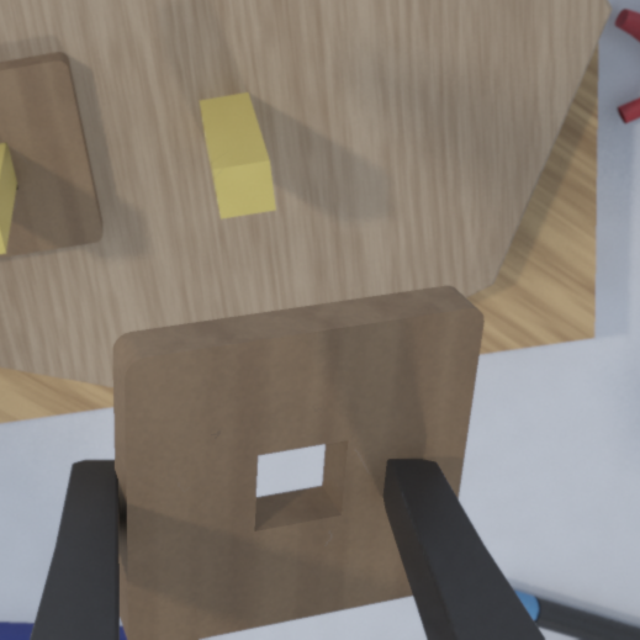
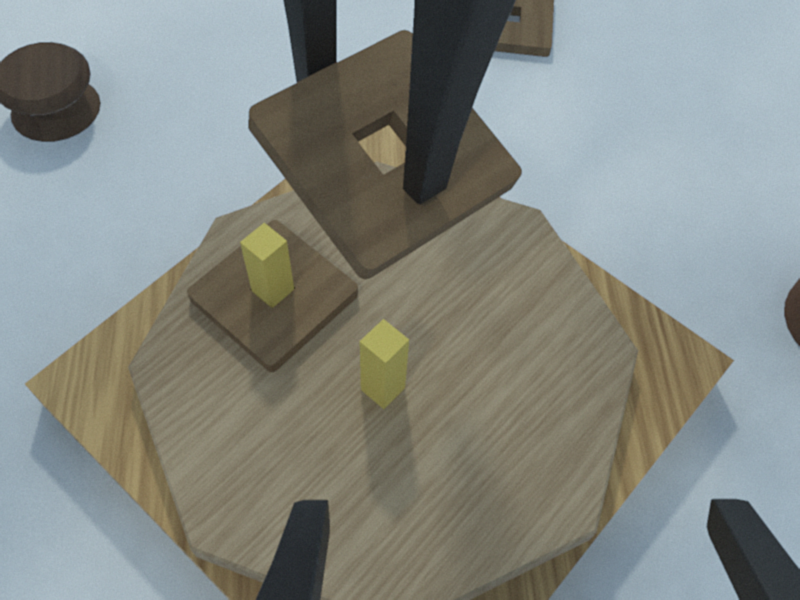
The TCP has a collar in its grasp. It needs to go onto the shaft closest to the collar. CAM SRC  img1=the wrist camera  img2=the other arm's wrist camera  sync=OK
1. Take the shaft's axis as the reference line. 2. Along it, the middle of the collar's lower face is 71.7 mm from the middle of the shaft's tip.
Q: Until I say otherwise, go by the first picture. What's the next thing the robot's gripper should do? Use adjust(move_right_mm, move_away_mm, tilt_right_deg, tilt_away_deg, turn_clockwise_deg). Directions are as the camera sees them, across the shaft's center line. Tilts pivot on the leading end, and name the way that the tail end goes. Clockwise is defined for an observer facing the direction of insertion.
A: adjust(3.3, 2.2, -14, -2, -10)
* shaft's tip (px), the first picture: [244, 190]
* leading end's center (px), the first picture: [282, 456]
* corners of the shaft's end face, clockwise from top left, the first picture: [213, 169], [269, 160], [276, 210], [220, 218]
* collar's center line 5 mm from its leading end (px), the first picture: [299, 484]
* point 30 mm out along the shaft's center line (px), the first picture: [267, 279]
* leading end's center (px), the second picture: [383, 156]
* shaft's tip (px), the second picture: [384, 340]
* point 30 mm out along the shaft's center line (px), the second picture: [386, 282]
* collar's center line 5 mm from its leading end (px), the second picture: [388, 142]
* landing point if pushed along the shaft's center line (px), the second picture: [380, 328]
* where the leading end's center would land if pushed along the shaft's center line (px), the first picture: [223, 183]
